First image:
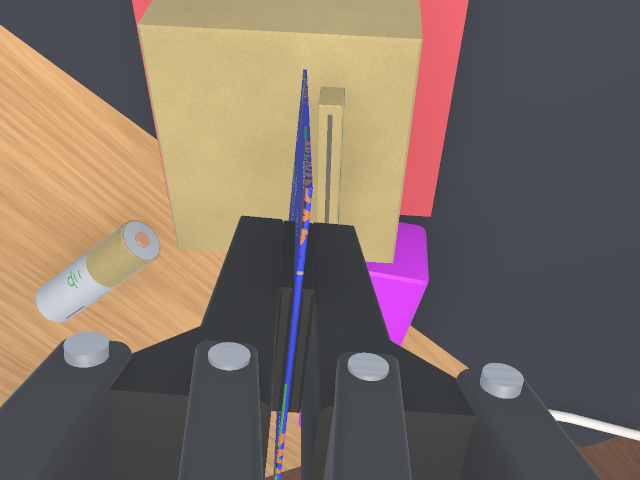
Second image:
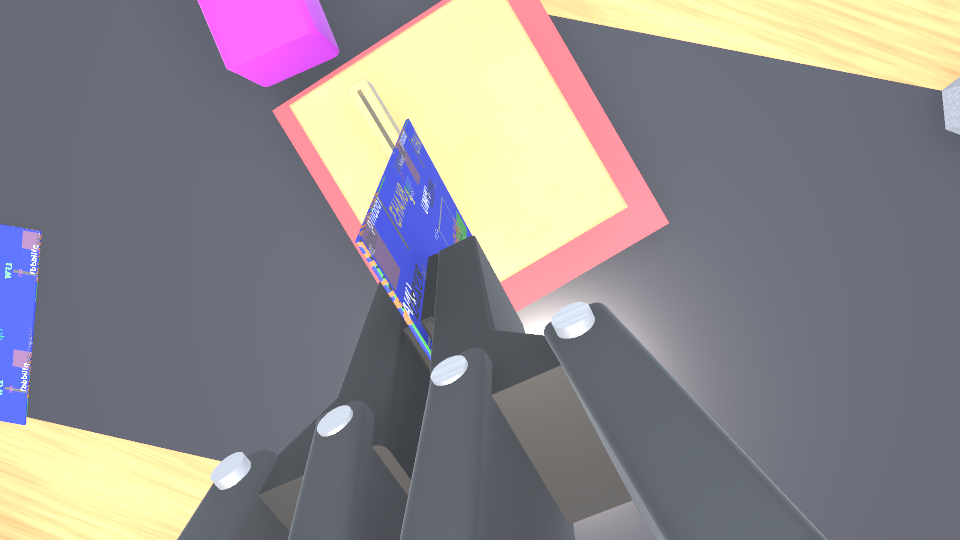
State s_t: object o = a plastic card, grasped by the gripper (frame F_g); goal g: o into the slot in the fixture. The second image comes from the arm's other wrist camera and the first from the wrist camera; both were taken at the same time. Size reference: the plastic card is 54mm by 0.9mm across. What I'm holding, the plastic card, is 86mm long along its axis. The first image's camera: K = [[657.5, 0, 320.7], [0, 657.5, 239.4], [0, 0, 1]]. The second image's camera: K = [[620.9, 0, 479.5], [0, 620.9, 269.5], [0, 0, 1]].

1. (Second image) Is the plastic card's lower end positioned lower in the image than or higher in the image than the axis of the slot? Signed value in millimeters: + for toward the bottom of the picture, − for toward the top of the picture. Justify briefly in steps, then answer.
Leading end at (454, 206), slot at (405, 168)
Gap along the axis ≈ 15.3 mm
Pushed straight in, it lands at (460, 207)
Its miss has a component of 38.7 px toward the bottom of the picture
Scale that way ≈ 3.34 px/mm
Offset = 38.7 / 3.34 = 11.6 mm
Answer: 11.6
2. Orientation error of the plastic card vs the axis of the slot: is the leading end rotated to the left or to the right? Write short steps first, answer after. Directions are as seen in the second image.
Leading end at (454, 206)
20 mm back along its center line: (454, 232)
If it were straight, that would be at (446, 206)
The difference has a component of 6.9 px to the right
At about 4.03 px/mm, that's 6.9 / 4.03 = 1.7 mm
Its rear end leans asin(1.7 / 20) = 5° that way, so its leading end points to the left
Answer: Left
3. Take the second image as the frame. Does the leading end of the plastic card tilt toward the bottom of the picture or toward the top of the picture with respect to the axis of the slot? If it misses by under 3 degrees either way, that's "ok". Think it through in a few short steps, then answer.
Leading end at (454, 206)
20 mm back along its center line: (454, 232)
If it were straight, that would be at (446, 206)
The difference has a component of 26.4 px toward the bottom of the picture
At about 4.06 px/mm, that's 26.4 / 4.06 = 6.5 mm
Its rear end leans asin(6.5 / 20) = 19° that way, so its leading end points toward the top of the picture
Answer: Up
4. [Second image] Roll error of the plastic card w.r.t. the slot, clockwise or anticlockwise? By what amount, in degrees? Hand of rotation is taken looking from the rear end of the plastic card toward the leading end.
5 degrees clockwise
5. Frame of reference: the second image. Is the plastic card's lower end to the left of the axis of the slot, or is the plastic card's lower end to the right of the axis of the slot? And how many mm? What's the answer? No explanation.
16.4 mm right
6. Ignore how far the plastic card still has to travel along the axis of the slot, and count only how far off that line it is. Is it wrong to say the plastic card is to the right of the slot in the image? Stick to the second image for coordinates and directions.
No
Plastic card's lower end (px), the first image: (294, 173)
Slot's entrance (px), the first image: (327, 193)
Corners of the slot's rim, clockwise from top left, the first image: (327, 117), (332, 118), (327, 256), (323, 255)
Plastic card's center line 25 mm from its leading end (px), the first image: (293, 208)
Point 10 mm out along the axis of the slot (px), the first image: (325, 215)
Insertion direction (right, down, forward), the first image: [0.08, -0.68, 0.73]
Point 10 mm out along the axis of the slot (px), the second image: (399, 166)
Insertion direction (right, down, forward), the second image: [0.06, -0.09, 0.99]
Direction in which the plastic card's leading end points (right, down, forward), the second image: [-0.03, -0.41, 0.91]
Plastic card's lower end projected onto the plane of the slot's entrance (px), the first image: (300, 140)
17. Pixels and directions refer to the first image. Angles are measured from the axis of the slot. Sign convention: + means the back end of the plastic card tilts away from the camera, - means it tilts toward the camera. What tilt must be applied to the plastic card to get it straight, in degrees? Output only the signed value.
+19
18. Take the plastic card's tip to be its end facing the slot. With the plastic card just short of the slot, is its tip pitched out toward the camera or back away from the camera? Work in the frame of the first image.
Back away from the camera
